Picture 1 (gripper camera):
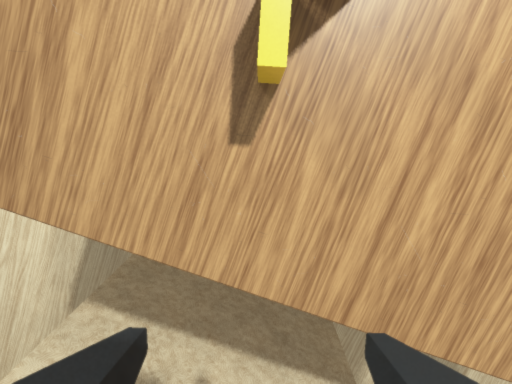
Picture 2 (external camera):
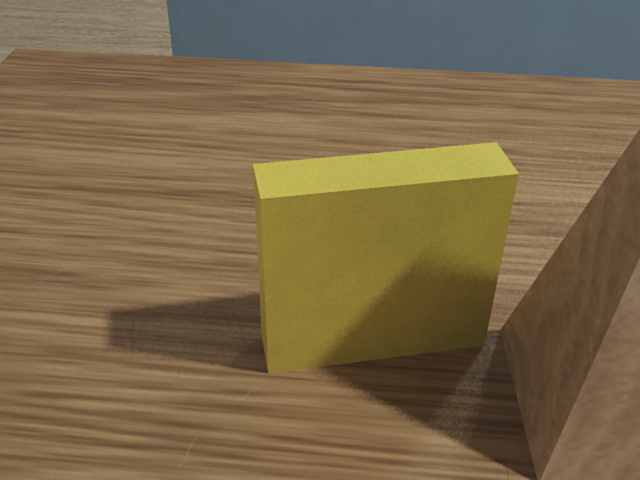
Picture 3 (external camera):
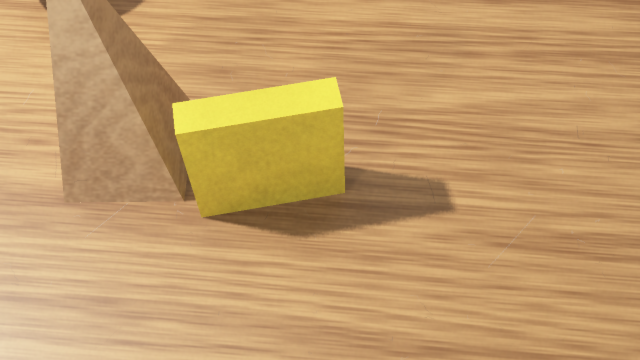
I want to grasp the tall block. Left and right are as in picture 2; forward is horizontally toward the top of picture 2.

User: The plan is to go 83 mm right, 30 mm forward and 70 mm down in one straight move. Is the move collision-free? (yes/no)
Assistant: yes
